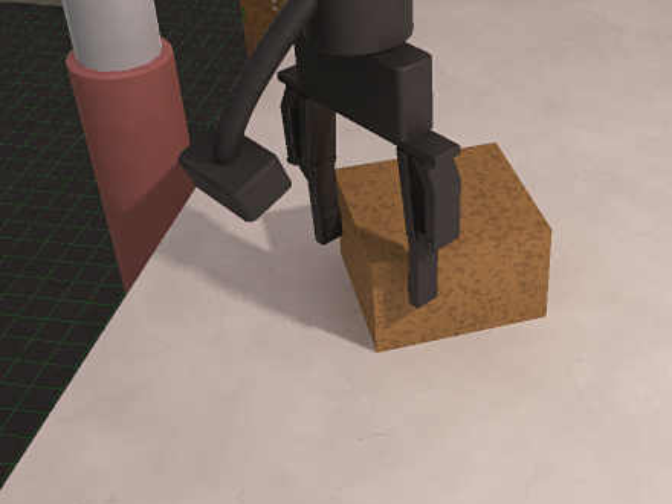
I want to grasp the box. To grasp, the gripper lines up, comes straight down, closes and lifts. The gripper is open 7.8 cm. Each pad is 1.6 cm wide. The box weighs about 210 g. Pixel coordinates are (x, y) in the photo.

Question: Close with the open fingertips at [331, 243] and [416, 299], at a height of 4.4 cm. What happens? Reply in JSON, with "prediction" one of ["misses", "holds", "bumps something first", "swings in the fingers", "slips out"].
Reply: {"prediction": "slips out"}
